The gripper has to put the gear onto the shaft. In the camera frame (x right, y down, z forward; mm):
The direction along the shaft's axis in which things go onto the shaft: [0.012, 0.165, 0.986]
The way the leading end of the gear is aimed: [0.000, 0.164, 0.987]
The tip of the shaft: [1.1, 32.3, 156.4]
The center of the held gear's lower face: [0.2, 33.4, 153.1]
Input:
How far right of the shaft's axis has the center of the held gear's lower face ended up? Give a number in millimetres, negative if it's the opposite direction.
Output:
-0.8
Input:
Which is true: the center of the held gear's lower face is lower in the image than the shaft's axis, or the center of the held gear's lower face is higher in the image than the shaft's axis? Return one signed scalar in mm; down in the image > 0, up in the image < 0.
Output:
+1.5
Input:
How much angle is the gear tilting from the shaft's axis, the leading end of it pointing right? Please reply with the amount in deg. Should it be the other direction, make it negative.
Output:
-1
